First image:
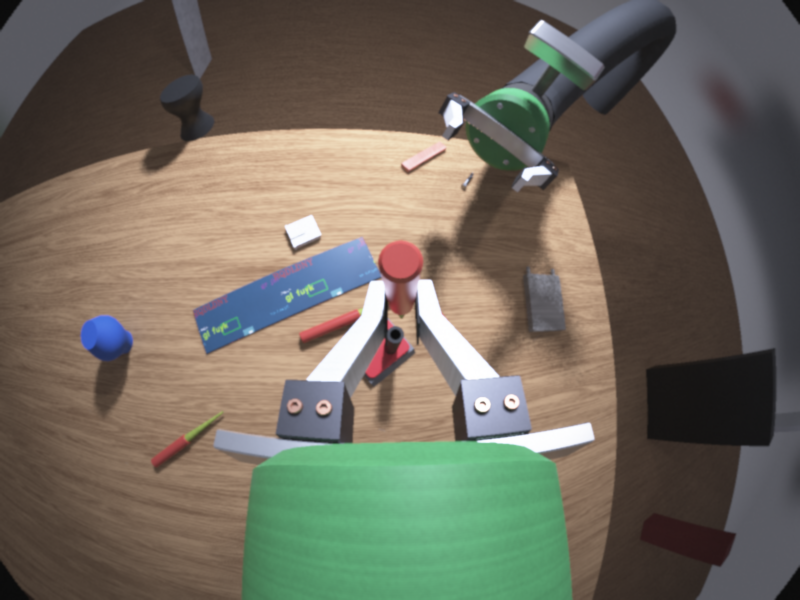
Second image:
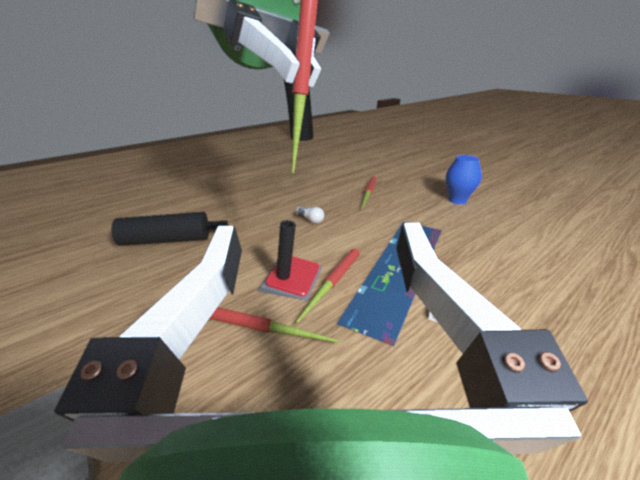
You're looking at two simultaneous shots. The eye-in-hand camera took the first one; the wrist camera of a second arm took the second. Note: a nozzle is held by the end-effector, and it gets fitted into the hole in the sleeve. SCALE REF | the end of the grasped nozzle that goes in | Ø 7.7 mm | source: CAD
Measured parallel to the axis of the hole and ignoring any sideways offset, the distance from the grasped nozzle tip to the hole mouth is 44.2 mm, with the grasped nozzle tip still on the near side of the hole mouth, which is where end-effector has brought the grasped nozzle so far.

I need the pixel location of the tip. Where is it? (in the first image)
[401, 317]
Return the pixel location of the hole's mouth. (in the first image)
[395, 334]
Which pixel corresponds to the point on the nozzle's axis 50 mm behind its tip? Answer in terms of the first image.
[401, 303]
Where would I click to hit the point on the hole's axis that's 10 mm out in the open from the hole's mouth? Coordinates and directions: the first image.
[396, 331]
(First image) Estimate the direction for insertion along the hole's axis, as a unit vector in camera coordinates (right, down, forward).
[-0.10, 0.35, 0.93]
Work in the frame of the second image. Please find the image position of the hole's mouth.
[287, 224]
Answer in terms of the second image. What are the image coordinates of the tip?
[292, 172]
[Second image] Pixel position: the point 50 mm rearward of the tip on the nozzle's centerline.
[299, 97]
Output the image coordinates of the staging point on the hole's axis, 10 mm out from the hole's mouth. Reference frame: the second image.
[289, 213]
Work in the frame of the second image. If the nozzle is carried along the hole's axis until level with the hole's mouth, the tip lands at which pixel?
[287, 224]
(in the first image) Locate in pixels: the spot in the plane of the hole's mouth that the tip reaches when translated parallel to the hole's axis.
[395, 334]
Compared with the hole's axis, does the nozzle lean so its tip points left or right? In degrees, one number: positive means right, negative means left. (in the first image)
+6
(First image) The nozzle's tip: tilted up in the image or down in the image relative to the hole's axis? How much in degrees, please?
Up, 9 degrees
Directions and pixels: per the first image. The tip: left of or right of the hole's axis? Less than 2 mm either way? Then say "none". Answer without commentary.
none
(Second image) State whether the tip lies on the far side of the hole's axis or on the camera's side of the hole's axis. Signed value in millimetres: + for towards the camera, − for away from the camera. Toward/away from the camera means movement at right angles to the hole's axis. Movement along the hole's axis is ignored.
-0.1
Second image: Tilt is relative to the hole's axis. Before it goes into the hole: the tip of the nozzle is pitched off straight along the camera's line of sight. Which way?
Toward the lens
